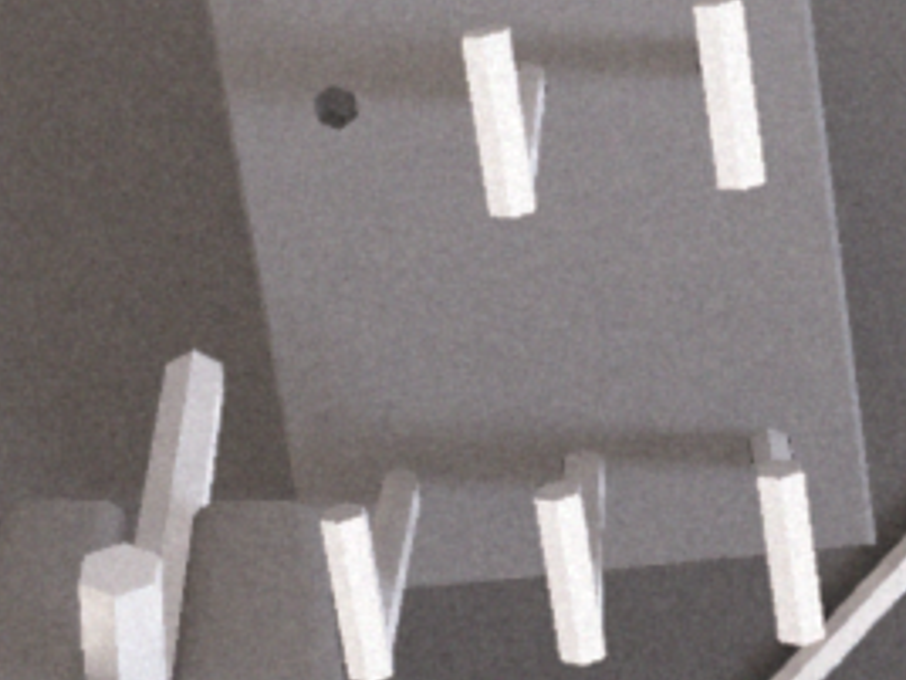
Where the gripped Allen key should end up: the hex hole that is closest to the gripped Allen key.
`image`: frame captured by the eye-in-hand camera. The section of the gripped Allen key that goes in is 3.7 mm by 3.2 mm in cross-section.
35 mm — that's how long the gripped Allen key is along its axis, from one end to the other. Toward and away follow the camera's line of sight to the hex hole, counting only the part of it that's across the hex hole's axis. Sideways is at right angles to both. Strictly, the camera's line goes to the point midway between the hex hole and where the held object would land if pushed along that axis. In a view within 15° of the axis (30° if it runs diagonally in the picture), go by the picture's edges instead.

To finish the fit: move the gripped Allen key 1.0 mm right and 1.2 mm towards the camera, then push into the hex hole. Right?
Not yet. That move goes the wrong way. Swing the gripped Allen key's tail end 9 degrees left and 7 degrees towards the camera, pivoting on its leading end. Twist it 10 degrees counterclockwise, as seen from its tail end. Move the gripped Allen key 1.0 mm right and 1.2 mm away from the camera. Then guide it straight in.
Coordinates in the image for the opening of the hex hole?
x=335, y=107
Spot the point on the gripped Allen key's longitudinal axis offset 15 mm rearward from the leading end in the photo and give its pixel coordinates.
x=171, y=530
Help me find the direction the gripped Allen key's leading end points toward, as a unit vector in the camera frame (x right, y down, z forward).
[0.02, -0.40, 0.91]
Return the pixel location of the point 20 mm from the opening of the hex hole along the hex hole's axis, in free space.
x=304, y=175
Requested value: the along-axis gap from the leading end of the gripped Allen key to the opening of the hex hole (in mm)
64.3
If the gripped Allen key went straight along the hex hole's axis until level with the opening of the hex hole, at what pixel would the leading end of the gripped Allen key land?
x=330, y=91
